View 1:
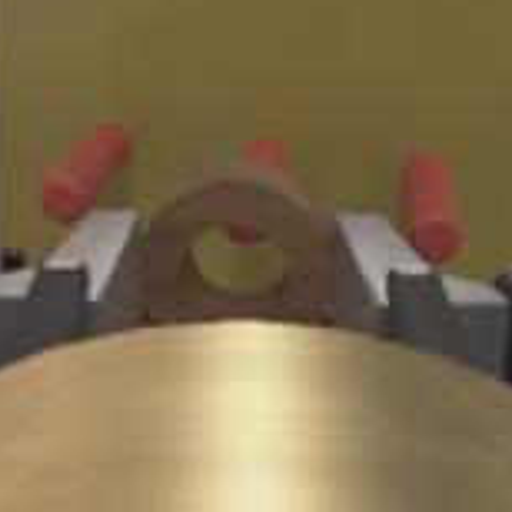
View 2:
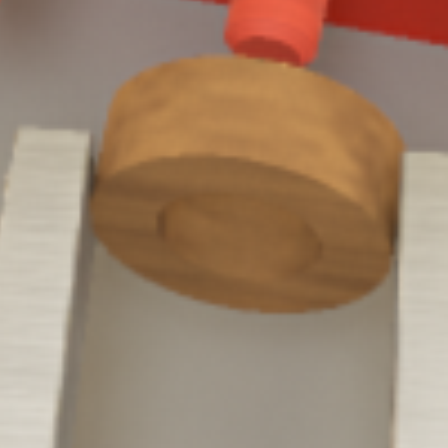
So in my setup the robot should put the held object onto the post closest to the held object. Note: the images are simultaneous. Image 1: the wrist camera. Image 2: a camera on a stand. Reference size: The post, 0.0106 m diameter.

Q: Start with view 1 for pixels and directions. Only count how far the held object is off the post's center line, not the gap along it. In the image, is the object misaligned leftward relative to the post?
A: No
